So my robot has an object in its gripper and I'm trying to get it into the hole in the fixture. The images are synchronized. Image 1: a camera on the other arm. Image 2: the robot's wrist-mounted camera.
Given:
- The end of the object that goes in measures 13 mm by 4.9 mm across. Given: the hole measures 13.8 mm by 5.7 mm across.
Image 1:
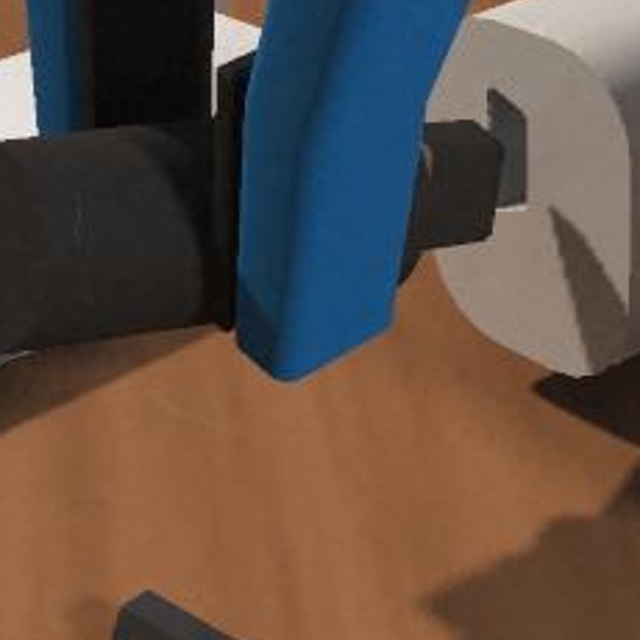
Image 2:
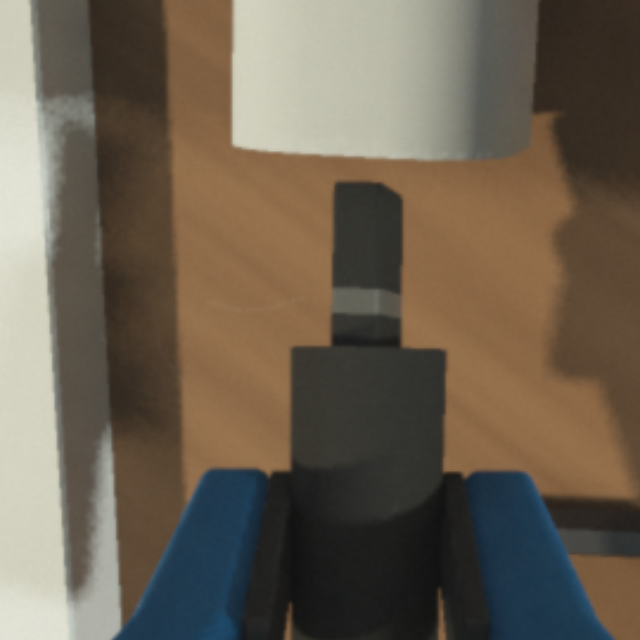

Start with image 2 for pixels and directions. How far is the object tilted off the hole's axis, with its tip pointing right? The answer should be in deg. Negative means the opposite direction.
-1

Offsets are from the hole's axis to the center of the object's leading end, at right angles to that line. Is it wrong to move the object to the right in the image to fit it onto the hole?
Yes

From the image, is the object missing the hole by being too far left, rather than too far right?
No

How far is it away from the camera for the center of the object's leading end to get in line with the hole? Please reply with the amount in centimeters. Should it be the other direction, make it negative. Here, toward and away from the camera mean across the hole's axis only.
-0.11

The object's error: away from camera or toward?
Away from the camera.

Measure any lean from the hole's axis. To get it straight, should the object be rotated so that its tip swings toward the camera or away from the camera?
Toward the camera

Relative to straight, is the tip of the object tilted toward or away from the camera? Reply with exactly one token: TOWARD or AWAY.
AWAY
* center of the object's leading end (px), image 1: [480, 186]
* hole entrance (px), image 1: [507, 155]
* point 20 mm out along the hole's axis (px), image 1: [358, 217]
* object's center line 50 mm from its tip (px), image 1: [94, 235]
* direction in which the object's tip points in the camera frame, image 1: [0.66, -0.07, 0.75]
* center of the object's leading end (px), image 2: [371, 190]
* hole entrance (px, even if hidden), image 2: [359, 145]
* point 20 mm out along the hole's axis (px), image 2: [353, 327]
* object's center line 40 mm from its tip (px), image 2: [366, 568]
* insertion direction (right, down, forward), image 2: [0.03, -0.98, -0.17]
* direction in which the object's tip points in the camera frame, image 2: [0.02, -0.99, 0.11]
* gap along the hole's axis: 0.49 cm
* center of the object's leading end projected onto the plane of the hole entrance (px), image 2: [373, 144]
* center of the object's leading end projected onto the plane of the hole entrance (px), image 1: [515, 171]

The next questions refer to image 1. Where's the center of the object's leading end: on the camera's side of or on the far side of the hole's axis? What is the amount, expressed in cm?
camera's side, 0.02 cm
